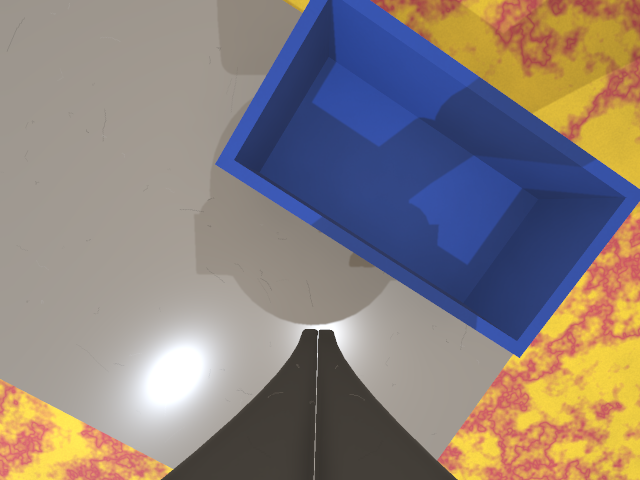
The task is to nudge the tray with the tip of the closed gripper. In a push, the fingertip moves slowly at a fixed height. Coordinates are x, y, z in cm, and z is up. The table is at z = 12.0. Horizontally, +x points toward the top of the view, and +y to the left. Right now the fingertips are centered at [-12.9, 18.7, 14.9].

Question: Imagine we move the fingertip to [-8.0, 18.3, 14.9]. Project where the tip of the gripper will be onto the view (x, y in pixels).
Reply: [330, 188]

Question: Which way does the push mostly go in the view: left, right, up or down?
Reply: up

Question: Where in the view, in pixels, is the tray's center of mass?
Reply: [407, 184]

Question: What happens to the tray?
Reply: It slides, and turns clockwise by about 15° (seen from above).

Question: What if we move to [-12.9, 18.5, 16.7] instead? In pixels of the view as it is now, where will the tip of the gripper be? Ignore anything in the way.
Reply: [324, 360]

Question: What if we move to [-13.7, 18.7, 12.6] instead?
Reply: [318, 329]

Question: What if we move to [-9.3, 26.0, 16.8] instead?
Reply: [38, 235]

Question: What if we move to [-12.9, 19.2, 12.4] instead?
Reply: [306, 308]

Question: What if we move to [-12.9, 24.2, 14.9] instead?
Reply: [158, 333]

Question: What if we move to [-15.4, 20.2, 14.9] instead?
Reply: [276, 401]
